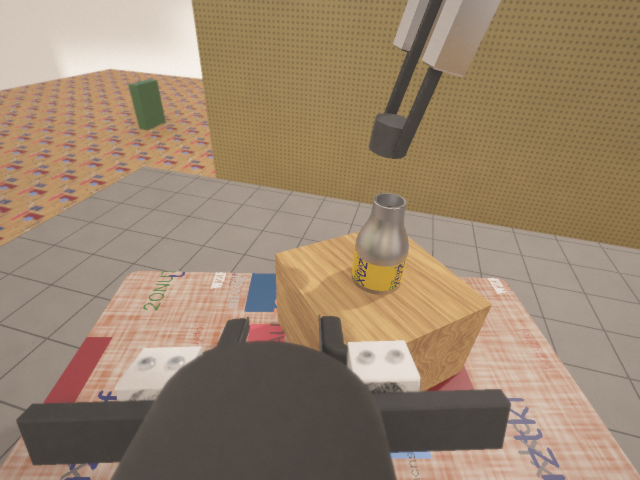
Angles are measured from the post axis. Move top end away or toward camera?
away
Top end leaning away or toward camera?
toward
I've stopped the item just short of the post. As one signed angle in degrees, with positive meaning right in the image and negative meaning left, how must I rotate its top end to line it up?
-7°
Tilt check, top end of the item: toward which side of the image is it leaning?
Right
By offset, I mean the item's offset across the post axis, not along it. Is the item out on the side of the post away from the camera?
Yes
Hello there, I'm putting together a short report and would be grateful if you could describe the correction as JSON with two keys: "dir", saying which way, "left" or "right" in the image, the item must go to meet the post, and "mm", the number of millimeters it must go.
{"dir": "right", "mm": 7.8}
